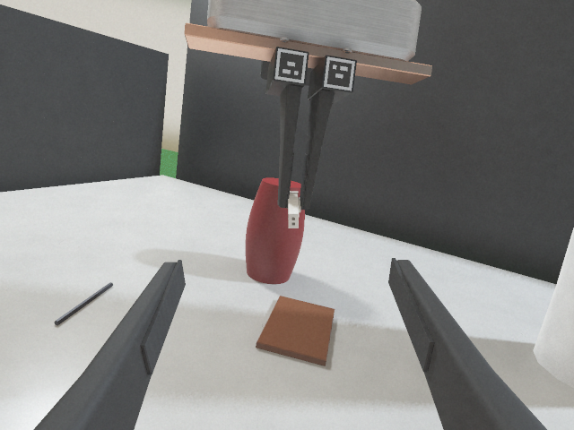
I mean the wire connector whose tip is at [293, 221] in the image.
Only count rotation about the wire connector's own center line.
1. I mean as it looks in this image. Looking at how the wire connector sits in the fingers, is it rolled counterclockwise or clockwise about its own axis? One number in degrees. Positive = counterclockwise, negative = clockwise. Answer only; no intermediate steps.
8

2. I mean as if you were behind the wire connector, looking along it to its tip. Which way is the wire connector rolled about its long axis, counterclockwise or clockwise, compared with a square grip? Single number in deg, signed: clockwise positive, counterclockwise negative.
8
